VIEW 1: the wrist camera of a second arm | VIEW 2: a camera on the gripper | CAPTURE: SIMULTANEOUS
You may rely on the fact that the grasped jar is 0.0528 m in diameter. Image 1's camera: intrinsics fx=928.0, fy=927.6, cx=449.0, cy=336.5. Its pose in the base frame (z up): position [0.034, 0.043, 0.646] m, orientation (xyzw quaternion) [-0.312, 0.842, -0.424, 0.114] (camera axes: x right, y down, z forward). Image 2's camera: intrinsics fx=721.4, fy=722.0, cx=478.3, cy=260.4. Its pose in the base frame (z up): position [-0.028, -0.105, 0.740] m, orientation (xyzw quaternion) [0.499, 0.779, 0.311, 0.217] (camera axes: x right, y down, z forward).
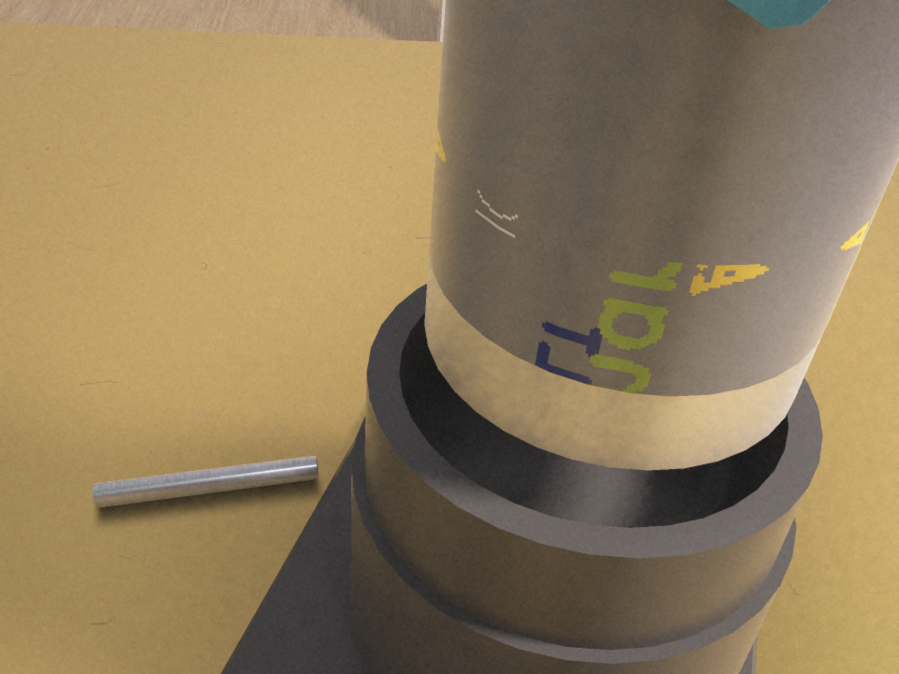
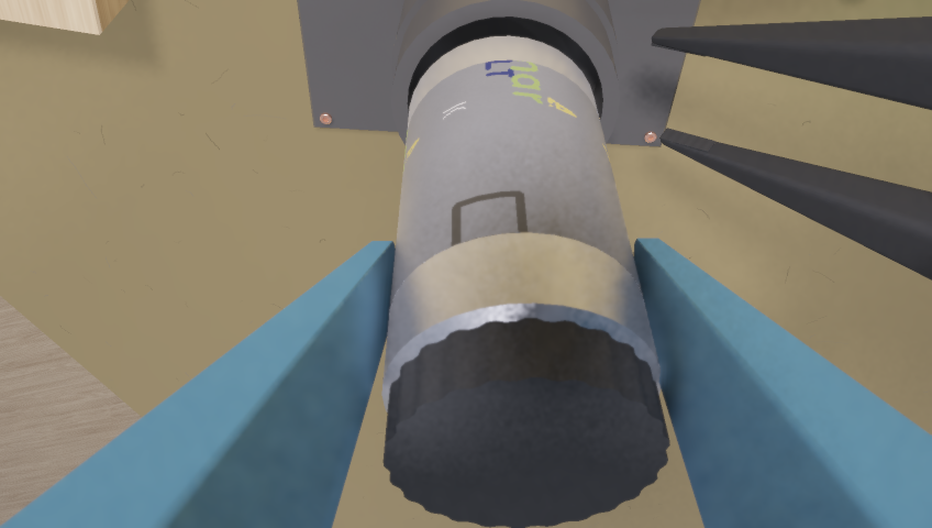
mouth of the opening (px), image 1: (591, 377)
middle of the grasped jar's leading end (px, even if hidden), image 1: (607, 339)
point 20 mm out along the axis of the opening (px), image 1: (616, 264)
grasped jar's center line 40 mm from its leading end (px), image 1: (668, 78)
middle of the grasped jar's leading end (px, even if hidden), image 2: (501, 119)
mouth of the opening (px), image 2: (504, 109)
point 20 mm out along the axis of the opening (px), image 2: (504, 149)
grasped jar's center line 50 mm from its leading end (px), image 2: (510, 238)
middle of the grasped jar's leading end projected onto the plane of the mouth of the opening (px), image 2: (502, 106)
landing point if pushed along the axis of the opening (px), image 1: (599, 375)
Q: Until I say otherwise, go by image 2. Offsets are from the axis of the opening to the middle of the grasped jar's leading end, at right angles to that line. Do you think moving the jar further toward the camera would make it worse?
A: Yes
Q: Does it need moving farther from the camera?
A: Yes.
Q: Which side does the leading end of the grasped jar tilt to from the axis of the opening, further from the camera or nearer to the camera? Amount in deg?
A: 0 deg
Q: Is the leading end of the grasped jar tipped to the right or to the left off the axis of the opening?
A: left
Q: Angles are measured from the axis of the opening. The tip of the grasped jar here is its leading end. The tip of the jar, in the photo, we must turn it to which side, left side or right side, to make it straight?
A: right
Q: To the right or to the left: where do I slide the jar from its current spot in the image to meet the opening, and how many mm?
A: To the right, 0.8 mm
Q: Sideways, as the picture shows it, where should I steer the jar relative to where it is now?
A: Further right
